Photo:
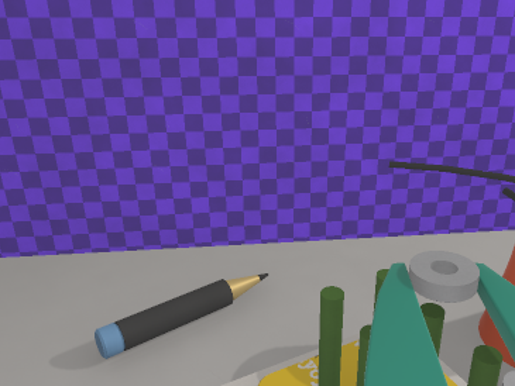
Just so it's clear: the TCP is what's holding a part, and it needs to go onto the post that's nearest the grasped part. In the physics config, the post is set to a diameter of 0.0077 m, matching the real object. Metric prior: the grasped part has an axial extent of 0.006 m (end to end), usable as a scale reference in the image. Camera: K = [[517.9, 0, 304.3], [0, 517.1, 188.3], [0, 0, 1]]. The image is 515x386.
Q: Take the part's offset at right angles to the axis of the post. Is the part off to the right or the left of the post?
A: It's off to the right.
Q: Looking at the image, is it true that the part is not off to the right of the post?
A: No
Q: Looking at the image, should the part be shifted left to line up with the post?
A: Yes
